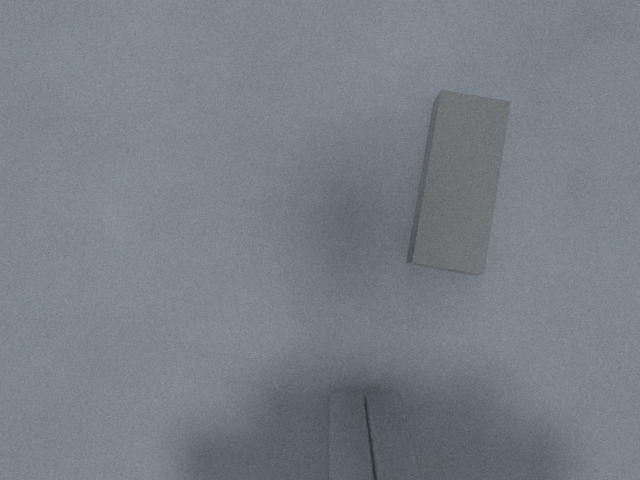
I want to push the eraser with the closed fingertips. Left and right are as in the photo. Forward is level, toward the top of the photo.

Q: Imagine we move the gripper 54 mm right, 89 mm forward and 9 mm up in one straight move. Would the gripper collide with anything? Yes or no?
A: Yes

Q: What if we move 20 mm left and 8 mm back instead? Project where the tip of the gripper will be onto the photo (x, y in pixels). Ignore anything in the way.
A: [291, 435]
